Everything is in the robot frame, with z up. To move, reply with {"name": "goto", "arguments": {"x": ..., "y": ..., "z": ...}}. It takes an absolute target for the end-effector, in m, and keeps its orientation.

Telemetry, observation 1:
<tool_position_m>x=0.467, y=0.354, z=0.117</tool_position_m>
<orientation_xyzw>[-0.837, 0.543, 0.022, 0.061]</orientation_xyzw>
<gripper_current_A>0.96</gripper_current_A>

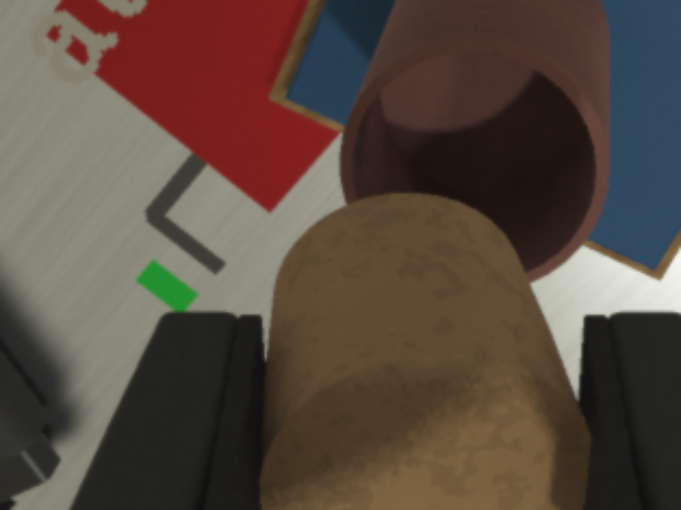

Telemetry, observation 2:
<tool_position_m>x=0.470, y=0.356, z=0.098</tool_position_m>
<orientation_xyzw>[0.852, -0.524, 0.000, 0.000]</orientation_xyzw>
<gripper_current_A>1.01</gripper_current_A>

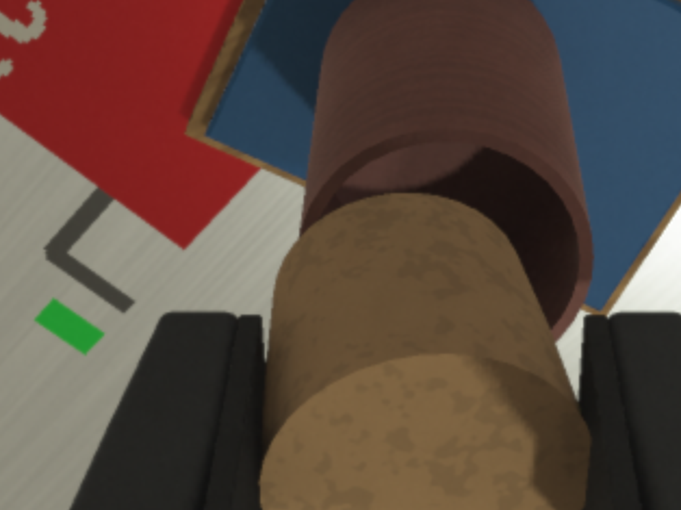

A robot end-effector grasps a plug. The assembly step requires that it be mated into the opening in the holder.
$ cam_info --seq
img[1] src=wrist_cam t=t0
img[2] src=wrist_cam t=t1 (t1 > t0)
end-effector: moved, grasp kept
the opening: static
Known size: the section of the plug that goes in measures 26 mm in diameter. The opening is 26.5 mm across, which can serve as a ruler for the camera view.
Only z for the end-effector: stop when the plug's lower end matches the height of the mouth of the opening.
{"name": "goto", "arguments": {"x": 0.470, "y": 0.356, "z": 0.090}}

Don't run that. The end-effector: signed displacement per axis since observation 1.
x=0.003, y=0.002, z=-0.019

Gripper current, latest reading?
1.01 A
